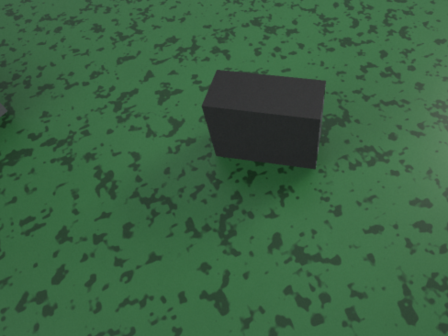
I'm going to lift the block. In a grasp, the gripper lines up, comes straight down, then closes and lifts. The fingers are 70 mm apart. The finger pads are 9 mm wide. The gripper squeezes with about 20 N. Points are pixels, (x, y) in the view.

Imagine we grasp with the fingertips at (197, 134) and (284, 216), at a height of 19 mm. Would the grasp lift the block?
No.
